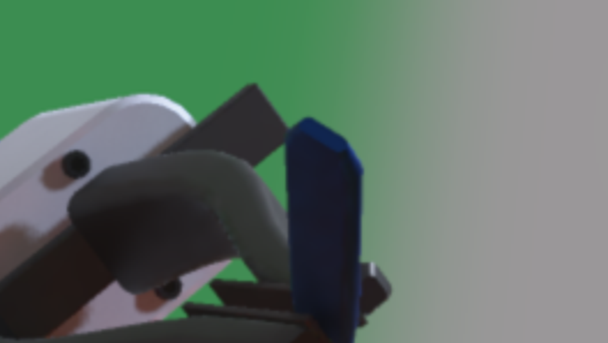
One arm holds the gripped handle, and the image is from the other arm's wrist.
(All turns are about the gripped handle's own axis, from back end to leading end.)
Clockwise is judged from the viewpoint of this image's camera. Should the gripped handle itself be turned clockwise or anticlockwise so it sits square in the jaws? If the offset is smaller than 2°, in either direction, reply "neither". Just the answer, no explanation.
Clockwise
